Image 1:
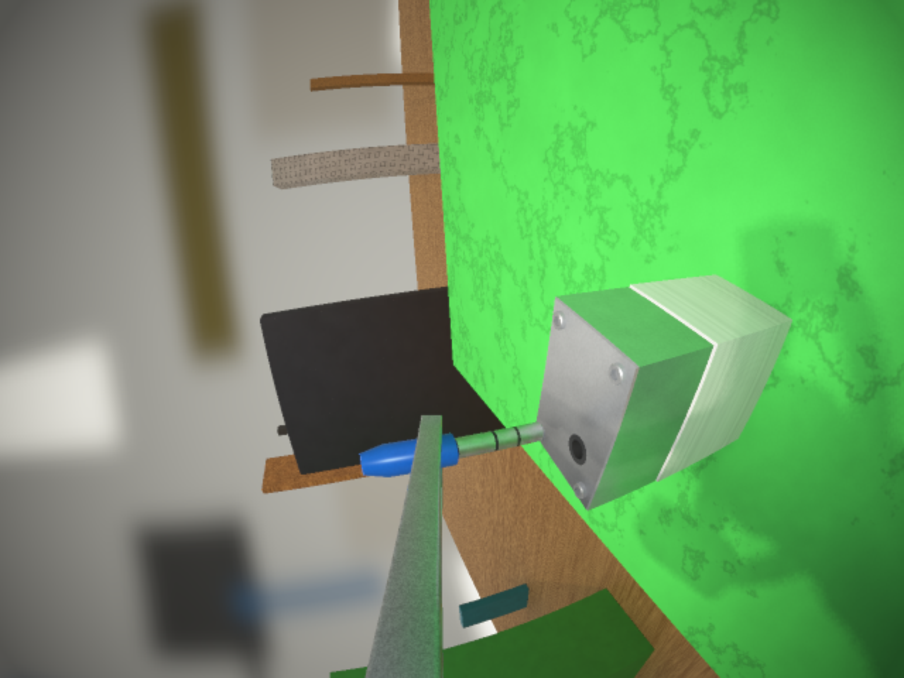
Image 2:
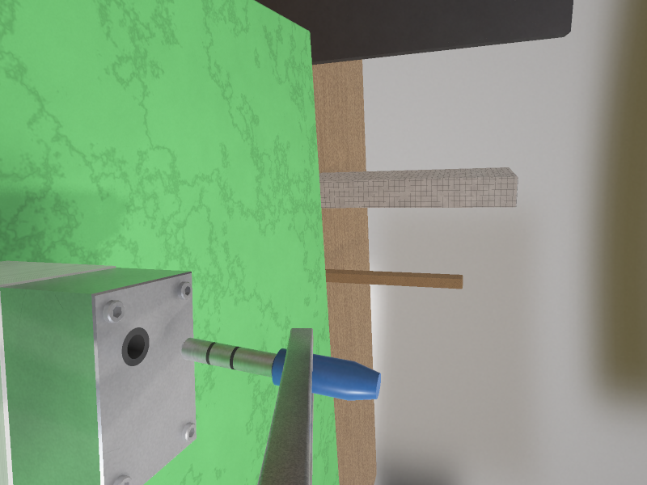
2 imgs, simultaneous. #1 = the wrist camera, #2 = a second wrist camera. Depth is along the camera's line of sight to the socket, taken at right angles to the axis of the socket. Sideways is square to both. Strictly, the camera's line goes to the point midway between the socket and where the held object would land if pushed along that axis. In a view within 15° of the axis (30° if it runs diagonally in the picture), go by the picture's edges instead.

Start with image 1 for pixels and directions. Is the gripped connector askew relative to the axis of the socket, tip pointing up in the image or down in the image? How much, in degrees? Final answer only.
Down, 2 deg
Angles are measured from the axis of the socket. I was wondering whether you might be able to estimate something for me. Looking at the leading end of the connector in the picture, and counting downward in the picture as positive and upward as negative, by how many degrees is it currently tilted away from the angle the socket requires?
+2°
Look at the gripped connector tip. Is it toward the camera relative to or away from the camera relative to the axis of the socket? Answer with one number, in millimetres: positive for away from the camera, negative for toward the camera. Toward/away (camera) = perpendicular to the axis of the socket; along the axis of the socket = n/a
+4.1
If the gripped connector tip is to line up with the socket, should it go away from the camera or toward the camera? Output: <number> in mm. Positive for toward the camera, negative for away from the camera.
+4.1
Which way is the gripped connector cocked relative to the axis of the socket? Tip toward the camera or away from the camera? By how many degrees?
Away, 3 deg
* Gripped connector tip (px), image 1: [540, 430]
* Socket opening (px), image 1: [577, 449]
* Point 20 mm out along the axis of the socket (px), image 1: [521, 467]
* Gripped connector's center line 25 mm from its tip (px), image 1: [468, 446]
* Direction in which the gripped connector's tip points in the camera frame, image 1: [0.95, -0.10, 0.30]
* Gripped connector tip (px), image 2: [185, 348]
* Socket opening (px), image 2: [136, 346]
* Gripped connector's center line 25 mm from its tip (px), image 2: [262, 363]
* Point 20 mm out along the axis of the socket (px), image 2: [198, 353]
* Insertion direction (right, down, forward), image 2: [-0.95, -0.02, 0.30]
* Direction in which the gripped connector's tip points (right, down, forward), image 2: [-0.95, -0.10, 0.30]
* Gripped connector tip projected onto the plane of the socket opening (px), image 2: [160, 345]
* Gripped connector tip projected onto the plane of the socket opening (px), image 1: [563, 424]
